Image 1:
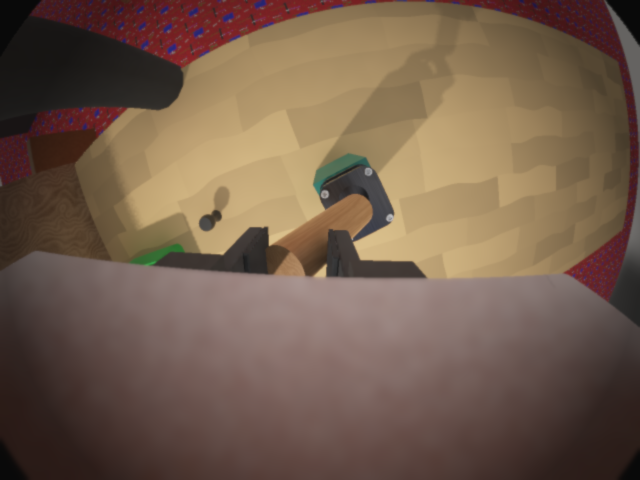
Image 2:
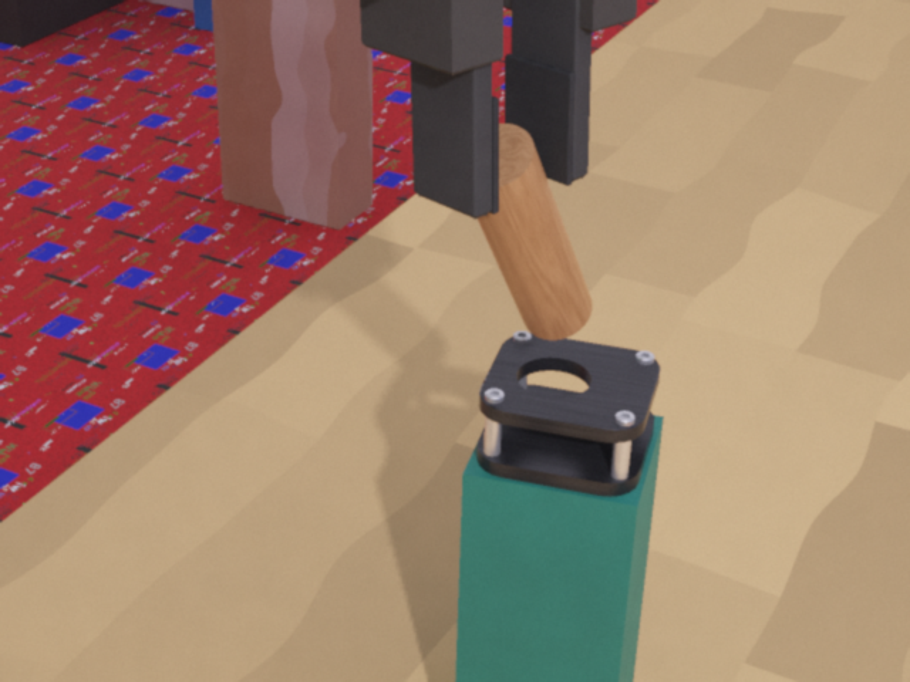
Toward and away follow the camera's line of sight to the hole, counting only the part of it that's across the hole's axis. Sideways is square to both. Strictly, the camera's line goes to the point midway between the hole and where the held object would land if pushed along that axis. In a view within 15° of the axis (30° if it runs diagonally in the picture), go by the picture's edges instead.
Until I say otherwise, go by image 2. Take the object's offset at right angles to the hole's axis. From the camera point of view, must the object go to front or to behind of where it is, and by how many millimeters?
To behind, 1.6 mm
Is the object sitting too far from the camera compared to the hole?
No
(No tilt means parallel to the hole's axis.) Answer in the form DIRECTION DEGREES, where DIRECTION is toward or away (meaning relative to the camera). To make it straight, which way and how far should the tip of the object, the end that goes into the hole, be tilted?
toward 28
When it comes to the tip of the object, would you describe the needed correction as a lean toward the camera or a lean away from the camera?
Toward
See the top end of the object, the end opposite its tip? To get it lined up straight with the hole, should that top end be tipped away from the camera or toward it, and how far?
Away from the camera, 28 degrees.
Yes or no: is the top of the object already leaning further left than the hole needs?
yes
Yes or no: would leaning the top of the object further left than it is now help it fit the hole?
no
